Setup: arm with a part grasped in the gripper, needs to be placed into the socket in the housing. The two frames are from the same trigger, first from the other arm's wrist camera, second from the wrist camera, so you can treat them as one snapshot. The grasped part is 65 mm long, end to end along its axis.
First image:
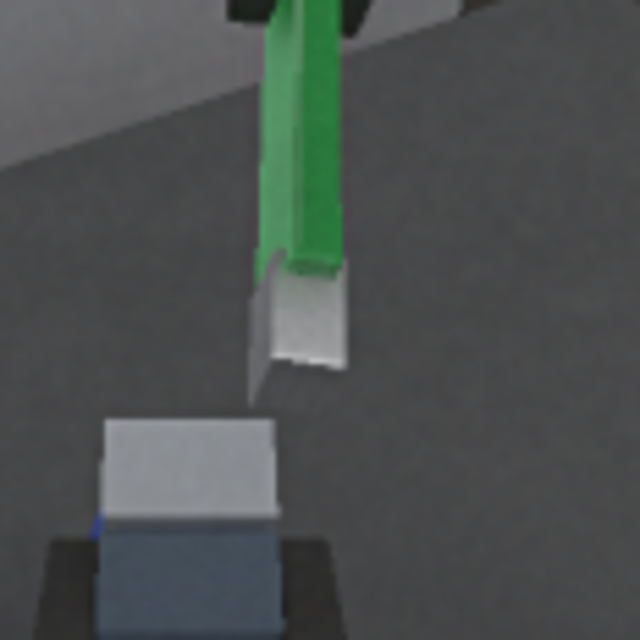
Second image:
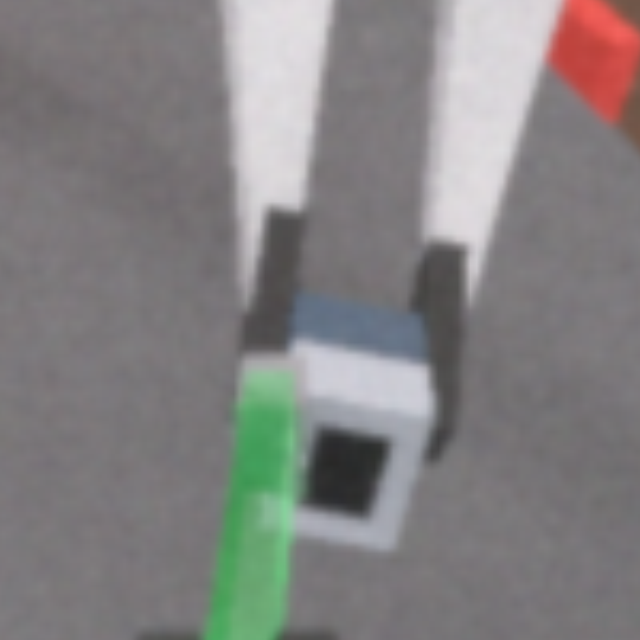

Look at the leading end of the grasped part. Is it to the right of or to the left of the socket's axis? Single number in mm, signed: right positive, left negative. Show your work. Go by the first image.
Tip at (295, 387), socket at (189, 476)
Gap along the axis ≈ 3.2 mm
Pushed straight in, it lands at (297, 413)
Its miss has a component of 109.7 px right
Scale that way ≈ 10.16 px/mm
Offset = 109.7 / 10.16 = 10.8 mm
So: 10.8
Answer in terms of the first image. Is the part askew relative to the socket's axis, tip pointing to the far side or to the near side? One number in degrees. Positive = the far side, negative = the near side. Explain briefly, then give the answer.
Tip at (295, 387)
50 mm back along its center line: (300, 17)
If it were straight, that would be at (274, 57)
The difference has a component of 41.3 px to the near side
At about 6.46 px/mm, that's 41.3 / 6.46 = 6.4 mm
Its tail end leans asin(6.4 / 50) = 7° that way, so its tip points to the far side
So: 7
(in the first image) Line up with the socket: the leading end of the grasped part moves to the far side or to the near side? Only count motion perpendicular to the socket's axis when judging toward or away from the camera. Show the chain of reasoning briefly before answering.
The first image: tip at (295, 387), socket at (189, 476)
The second image: tip at (274, 396), socket at (344, 473)
Let g be the gap along the axis, d the offset away from the first image's camera, and s the offset to the right in the first image
s ≈ 10.8 mm
In the first image it looks 8.5 mm out along the axis: 0.83 g - 0.56 d + 0.02 s = 8.5
In the second image it looks -8.4 mm out along the axis: 0.59 g + 0.77 d - 0.23 s = -8.4
Solving: g = 3.2 mm, d = -10.1 mm
So: far side
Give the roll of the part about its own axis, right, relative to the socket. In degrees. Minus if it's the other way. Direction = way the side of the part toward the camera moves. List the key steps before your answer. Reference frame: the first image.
Across its tip, its midline runs from (261, 382) to (329, 392)
Matched to the socket, that would run from (260, 385) to (330, 389)
So it's rolled about 12° right
So: 12
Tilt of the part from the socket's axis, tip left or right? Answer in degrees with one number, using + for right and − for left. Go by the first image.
-3
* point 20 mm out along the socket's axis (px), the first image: (189, 323)
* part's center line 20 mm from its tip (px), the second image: (264, 484)
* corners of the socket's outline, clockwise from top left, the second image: (318, 424), (392, 439), (368, 520), (296, 506)
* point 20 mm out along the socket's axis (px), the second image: (346, 588)
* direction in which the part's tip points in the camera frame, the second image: [0.05, -0.28, 0.96]
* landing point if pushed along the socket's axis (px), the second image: (275, 380)
